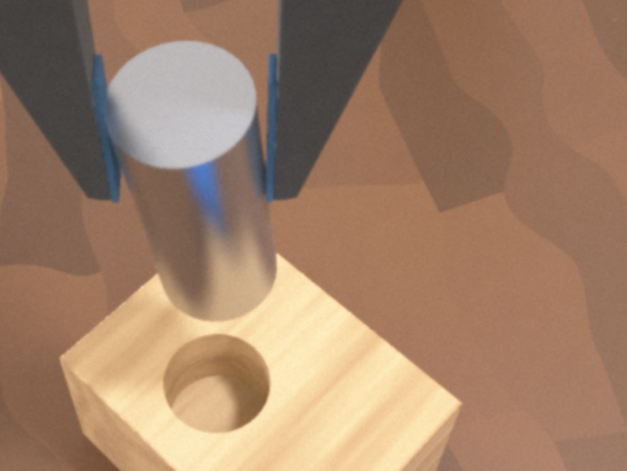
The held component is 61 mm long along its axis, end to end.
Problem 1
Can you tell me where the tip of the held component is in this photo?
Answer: (218, 267)
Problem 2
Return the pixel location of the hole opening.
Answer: (216, 382)
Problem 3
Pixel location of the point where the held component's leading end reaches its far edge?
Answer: (215, 215)
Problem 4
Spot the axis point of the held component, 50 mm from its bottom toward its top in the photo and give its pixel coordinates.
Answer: (187, 137)
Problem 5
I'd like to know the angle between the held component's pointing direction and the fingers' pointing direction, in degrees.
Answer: 7 degrees
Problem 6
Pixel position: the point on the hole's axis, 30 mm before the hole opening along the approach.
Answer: (213, 323)
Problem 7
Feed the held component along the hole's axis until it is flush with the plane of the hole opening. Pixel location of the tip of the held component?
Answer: (222, 362)
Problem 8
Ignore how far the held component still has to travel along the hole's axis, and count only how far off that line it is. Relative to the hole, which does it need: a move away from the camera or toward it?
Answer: toward
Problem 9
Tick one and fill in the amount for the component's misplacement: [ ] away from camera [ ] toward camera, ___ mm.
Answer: Away from camera, 5.0 mm
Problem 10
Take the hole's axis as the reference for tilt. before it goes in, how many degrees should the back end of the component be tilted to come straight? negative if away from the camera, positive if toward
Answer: -5°
